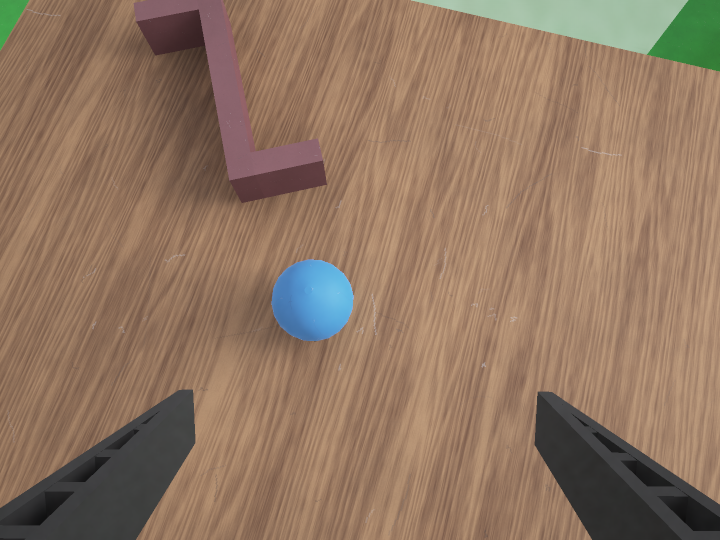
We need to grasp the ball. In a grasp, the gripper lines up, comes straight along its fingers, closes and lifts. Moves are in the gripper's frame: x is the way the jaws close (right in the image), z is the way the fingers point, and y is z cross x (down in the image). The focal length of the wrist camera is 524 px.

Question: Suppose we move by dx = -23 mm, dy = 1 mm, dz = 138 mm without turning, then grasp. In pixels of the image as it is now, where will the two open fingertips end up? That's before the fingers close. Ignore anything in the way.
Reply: (233, 310) and (413, 311)

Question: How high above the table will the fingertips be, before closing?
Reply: 18 mm

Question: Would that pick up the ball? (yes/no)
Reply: yes

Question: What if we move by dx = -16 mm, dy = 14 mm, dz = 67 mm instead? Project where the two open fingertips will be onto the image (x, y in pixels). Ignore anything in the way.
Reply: (209, 380) and (444, 381)

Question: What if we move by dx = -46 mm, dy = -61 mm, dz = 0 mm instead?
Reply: (16, 203) and (377, 204)

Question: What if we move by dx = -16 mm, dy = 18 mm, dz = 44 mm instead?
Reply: (192, 411) and (453, 412)

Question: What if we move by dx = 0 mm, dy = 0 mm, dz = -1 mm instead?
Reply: (193, 418) and (537, 420)
